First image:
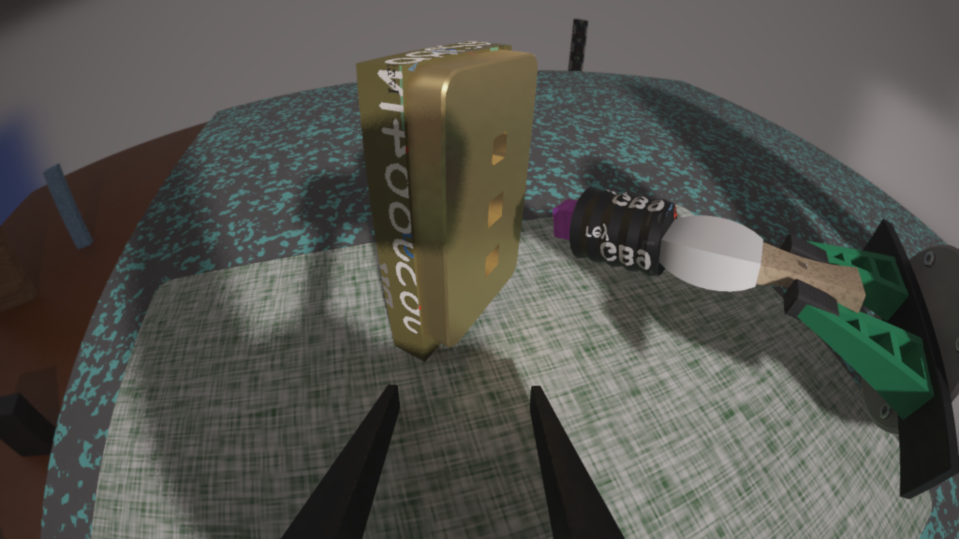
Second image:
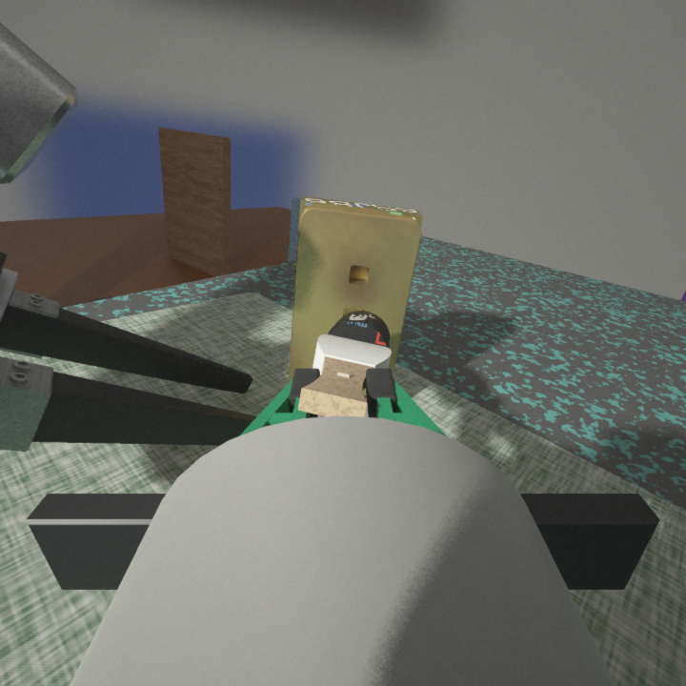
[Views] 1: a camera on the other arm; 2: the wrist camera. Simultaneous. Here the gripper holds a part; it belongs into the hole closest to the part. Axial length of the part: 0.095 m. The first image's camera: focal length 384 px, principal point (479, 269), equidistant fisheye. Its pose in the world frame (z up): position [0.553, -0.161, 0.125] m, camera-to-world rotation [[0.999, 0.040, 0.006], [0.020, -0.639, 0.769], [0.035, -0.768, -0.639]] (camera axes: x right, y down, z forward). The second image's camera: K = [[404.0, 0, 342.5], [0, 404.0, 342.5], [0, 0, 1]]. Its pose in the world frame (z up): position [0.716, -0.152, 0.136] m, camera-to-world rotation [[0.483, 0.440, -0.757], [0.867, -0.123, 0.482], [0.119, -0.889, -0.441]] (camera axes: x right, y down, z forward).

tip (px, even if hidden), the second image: (363, 332)
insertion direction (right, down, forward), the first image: [-0.86, -0.34, 0.37]
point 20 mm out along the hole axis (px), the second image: (353, 335)
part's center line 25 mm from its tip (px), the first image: (632, 232)
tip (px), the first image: (560, 217)
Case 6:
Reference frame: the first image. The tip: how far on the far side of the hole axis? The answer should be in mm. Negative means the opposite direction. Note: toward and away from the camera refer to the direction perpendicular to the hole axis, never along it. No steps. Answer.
1.9
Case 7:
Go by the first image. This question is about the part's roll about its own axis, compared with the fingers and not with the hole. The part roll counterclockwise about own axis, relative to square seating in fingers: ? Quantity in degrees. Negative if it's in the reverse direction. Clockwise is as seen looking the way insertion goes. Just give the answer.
-11.0
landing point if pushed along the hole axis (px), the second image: (361, 314)
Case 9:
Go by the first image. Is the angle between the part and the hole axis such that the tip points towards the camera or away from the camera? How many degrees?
14.9° away
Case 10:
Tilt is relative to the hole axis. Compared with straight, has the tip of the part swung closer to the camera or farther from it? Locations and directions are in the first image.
farther
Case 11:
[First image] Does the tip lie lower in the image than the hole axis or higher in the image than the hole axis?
higher
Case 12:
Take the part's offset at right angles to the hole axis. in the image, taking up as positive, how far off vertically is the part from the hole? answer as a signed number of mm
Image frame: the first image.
+4.2 mm
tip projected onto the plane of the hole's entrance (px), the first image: (501, 198)
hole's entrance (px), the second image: (352, 318)
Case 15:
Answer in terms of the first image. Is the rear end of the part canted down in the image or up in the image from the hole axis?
up
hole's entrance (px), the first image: (495, 209)
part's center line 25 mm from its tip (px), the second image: (358, 343)
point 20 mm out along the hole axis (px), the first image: (550, 227)
